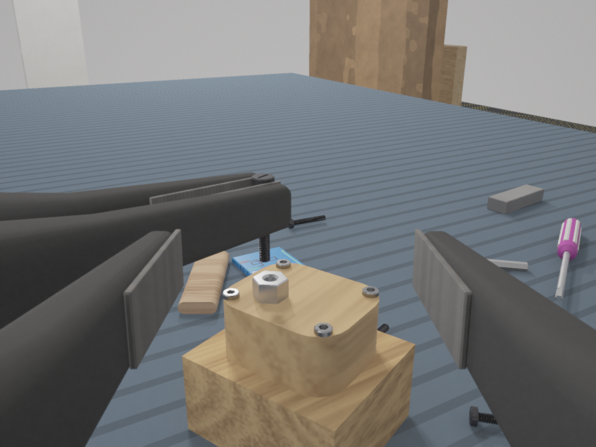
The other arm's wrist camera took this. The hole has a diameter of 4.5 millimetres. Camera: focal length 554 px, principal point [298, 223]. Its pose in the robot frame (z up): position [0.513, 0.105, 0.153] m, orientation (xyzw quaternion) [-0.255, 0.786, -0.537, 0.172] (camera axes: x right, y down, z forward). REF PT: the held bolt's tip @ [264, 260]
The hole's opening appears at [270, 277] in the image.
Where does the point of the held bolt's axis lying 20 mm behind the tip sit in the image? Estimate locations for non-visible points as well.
[263, 205]
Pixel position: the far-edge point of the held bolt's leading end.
[264, 257]
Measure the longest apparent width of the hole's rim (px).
13
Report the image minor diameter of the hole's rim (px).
6
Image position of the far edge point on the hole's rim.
[270, 274]
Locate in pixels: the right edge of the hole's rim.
[276, 277]
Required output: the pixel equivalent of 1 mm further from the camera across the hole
1.3
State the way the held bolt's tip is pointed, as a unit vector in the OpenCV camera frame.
[0.00, 0.93, 0.36]
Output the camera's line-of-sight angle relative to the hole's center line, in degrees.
63.0
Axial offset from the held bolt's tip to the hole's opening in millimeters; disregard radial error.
7.5 mm
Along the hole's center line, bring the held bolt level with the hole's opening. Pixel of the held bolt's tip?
[265, 279]
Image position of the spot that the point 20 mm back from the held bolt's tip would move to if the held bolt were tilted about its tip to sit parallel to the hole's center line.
[263, 205]
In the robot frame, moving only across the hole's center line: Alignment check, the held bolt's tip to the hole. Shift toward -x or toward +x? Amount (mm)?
0.6 mm -x
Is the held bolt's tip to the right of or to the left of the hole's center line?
Left
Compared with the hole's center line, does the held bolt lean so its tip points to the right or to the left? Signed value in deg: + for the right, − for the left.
0.0
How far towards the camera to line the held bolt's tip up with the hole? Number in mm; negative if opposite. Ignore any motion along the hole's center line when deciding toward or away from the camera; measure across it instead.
-1.4
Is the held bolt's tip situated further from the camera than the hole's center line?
No
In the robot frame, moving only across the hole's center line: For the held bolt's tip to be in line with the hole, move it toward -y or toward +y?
-y
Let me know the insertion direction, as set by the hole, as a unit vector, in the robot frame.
[0.00, 0.00, -1.00]
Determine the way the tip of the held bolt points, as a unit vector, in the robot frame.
[0.00, 0.00, -1.00]
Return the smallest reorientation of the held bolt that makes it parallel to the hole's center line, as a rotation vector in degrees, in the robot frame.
[0, 0, 0]
